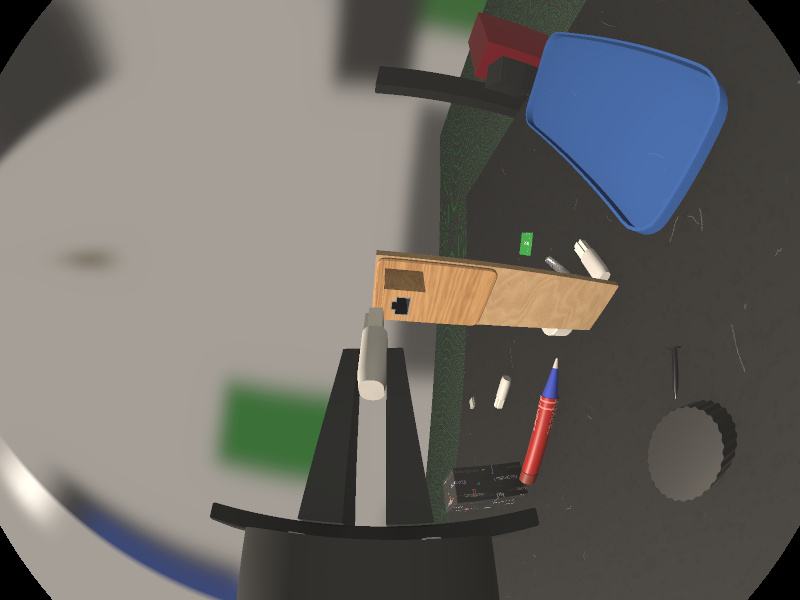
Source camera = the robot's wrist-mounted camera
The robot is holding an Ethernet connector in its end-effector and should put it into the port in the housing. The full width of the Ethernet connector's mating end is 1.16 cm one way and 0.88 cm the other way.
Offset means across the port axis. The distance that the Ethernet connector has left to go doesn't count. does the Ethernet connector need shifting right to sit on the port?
yes

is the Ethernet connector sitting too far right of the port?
no

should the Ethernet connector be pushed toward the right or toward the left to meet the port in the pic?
toward the right

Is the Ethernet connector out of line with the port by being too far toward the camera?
Yes

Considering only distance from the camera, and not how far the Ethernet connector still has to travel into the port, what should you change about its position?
Move it farther from the camera

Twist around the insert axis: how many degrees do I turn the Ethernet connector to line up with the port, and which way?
7.4°, clockwise

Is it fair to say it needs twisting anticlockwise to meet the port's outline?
No

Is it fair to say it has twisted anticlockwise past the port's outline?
Yes

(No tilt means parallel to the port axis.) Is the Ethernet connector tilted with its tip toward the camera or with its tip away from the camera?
It's tilted 5.1° with its tip away from the camera.
